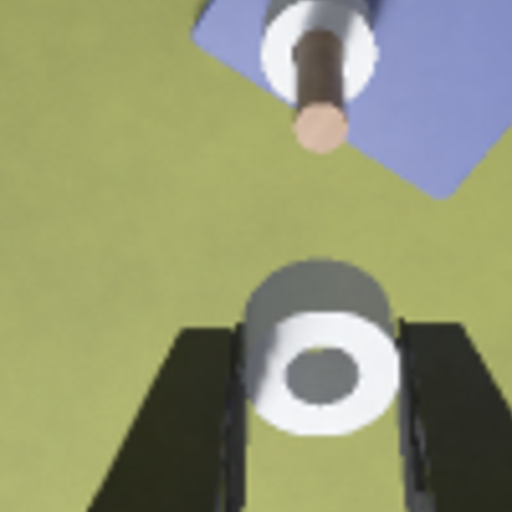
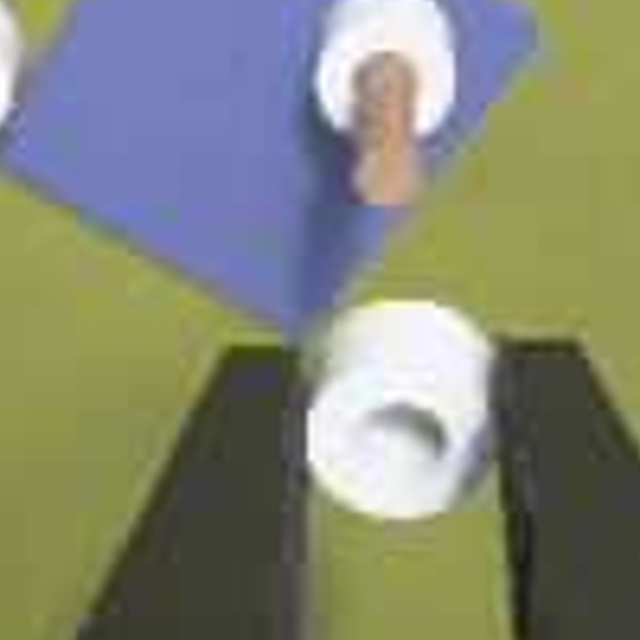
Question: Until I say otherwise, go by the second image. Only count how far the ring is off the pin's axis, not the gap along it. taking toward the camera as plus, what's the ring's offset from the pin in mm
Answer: +3.3 mm

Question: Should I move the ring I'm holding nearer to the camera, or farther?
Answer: I should move it farther.

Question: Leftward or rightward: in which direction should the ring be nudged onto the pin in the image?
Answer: Leftward

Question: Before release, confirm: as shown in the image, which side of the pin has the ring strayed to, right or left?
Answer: Right

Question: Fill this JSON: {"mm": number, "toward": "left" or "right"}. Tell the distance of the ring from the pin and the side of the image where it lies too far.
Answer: {"mm": 1.4, "toward": "right"}
